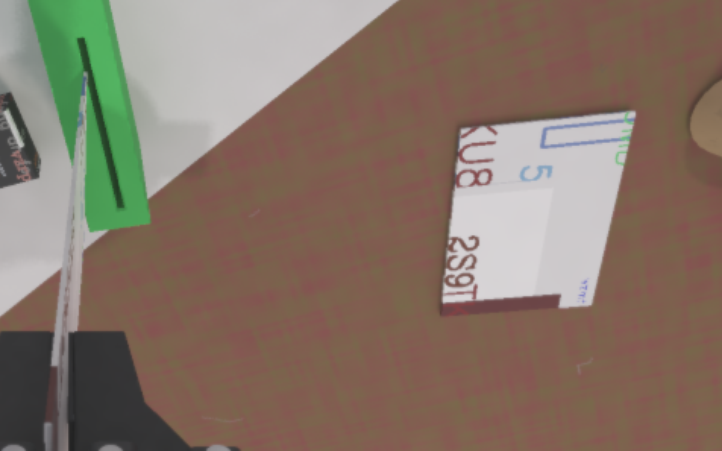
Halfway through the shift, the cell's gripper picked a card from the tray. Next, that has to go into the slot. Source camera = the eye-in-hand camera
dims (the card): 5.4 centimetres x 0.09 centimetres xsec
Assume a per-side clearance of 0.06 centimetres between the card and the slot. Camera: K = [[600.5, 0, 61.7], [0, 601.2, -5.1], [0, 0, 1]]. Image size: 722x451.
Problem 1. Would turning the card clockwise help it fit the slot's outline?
No.
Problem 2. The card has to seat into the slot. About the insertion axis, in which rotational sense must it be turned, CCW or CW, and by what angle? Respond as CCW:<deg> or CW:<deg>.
CCW:12.8
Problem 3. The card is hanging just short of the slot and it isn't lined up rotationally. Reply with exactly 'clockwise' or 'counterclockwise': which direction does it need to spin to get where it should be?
counterclockwise
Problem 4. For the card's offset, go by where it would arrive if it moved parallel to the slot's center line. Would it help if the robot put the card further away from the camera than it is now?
No
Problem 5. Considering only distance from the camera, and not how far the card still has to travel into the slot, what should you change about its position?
Move it closer to the camera
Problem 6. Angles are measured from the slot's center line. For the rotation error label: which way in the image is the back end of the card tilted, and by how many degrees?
Left, 3.0°
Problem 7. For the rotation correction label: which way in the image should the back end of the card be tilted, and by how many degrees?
Right, 3.0°
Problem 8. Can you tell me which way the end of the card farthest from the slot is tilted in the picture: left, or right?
Left
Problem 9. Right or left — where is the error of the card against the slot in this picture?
Left
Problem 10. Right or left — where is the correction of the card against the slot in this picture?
Right
